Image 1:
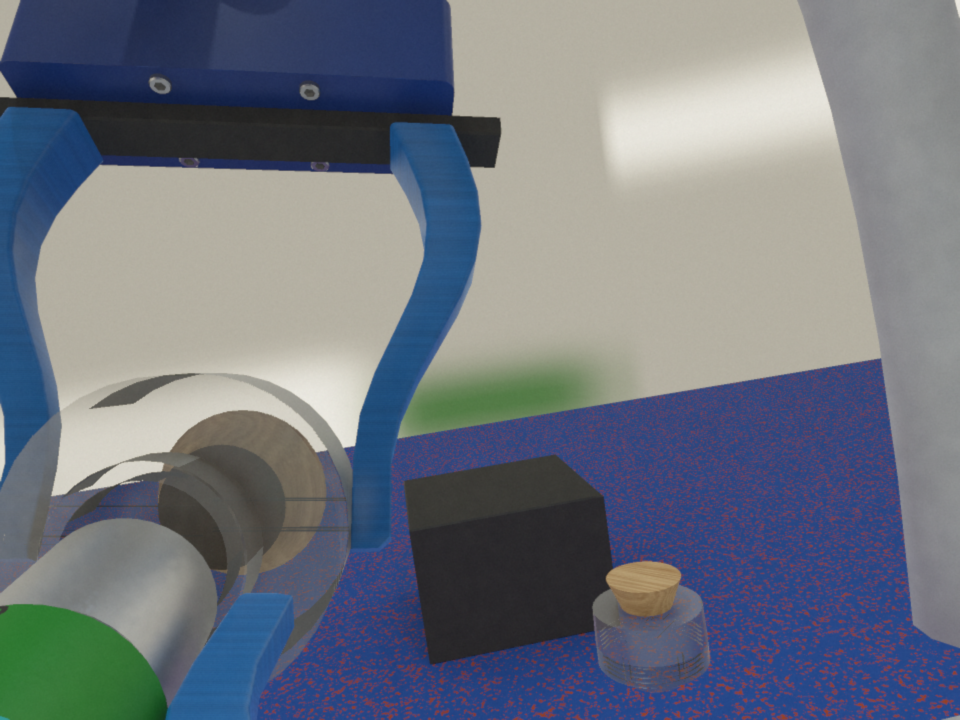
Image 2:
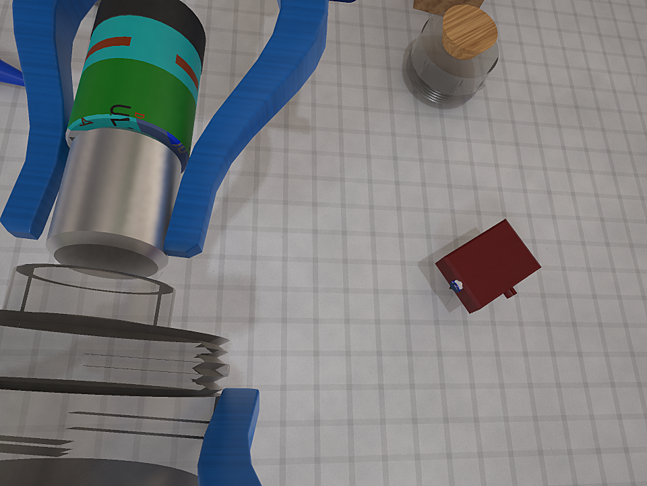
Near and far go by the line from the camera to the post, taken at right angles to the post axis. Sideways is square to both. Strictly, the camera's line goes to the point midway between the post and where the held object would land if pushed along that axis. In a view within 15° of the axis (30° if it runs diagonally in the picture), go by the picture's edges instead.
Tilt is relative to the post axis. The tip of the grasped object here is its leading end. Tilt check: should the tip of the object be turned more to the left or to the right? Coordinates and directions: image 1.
right
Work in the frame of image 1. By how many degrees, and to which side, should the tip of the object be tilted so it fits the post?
8.0° to the right
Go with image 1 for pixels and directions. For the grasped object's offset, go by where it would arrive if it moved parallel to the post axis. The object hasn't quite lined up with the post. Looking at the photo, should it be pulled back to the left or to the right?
It should be pulled back to the right.
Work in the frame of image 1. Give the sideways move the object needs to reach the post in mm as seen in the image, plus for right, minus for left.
+1.6 mm
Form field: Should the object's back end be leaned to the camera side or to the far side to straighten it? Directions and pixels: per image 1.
The back end should be leaned 4.0° to the camera side.
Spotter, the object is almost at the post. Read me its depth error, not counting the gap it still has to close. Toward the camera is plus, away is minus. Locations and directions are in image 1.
+1.9 mm
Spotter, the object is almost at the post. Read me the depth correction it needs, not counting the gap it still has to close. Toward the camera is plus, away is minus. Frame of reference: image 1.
-1.9 mm
